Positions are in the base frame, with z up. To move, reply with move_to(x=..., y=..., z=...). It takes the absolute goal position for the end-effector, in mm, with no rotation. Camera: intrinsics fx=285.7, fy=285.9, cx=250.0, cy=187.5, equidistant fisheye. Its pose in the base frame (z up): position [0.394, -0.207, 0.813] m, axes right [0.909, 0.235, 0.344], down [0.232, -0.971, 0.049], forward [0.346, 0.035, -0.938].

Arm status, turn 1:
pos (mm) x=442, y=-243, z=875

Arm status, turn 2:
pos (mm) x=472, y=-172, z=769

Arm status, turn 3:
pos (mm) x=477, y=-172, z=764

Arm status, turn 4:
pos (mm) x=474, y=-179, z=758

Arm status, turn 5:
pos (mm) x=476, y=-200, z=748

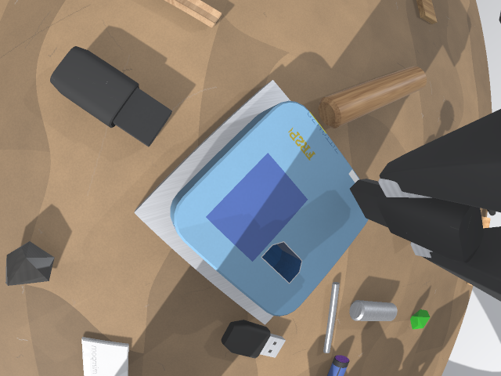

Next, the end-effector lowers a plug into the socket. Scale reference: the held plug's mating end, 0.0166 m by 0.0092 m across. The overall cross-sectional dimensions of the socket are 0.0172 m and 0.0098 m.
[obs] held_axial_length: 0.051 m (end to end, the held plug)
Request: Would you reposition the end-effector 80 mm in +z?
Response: move_to(x=476, y=-200, z=828)
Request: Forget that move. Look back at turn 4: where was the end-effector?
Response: x=474, y=-179, z=758
